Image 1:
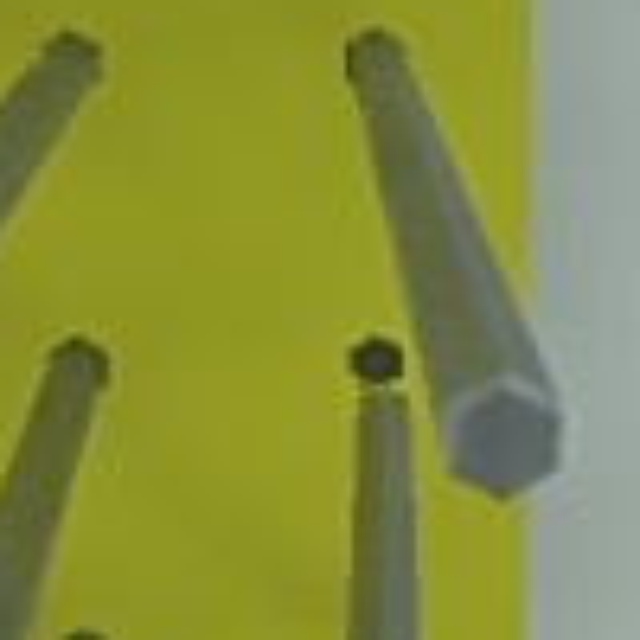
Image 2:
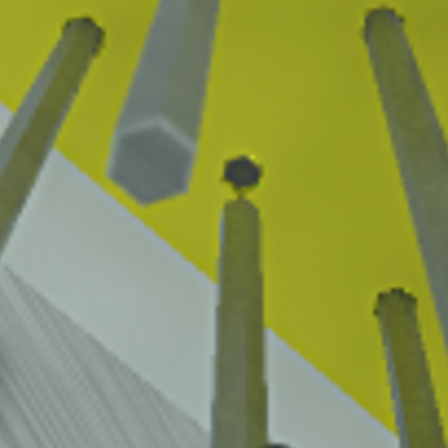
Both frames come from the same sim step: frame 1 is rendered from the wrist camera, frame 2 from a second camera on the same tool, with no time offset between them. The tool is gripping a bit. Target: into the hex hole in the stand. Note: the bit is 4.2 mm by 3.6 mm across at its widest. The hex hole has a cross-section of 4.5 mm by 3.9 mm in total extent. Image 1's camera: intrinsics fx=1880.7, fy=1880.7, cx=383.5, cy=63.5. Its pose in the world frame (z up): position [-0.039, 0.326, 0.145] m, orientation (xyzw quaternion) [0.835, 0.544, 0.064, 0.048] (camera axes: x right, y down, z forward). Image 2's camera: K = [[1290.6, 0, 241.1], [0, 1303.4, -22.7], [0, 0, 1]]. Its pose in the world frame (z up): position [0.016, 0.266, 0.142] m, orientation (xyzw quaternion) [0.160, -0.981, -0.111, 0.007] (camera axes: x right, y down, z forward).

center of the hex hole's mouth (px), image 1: (376,364)
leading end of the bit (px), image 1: (383,411)
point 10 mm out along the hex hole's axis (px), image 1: (383,408)
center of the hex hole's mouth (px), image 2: (242,175)
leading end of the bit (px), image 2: (239,215)
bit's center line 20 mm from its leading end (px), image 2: (239,297)
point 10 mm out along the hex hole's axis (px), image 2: (240,213)
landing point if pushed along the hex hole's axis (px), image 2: (242,175)
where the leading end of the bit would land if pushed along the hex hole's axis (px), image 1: (376,364)
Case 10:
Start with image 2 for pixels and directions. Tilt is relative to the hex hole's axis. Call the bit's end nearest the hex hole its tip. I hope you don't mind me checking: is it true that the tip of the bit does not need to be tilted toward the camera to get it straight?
No
